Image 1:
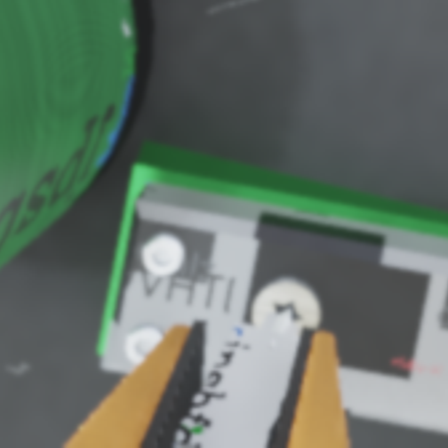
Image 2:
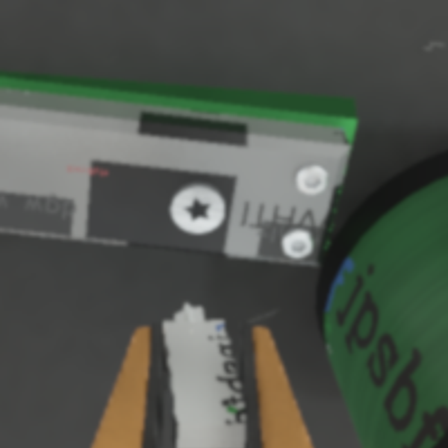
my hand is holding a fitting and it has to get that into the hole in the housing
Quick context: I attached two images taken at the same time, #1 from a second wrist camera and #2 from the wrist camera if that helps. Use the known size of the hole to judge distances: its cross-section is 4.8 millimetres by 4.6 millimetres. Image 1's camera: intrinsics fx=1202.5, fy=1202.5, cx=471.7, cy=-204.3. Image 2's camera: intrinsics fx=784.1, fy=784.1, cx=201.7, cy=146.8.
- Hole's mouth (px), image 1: (285, 315)
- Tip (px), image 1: (281, 323)
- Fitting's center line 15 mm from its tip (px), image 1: (244, 403)
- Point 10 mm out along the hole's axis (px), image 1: (274, 354)
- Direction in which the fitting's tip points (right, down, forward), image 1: [0.10, -0.12, 0.99]
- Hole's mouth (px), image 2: (198, 210)
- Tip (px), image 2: (189, 314)
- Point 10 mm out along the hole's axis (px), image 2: (197, 244)
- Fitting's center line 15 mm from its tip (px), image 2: (201, 380)
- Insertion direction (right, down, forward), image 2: [0.00, -0.45, 0.90]
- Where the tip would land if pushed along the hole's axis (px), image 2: (190, 248)
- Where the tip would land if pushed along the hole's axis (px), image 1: (299, 260)
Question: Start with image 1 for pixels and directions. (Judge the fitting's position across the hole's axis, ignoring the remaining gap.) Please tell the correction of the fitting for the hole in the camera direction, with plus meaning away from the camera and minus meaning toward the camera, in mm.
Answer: +8 mm
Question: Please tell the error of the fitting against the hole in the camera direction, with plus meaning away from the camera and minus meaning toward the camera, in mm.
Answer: -8 mm
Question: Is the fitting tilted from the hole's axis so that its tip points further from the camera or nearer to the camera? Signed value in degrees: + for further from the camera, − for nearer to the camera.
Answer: -5.8
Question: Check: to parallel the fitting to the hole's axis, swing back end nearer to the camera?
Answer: Yes
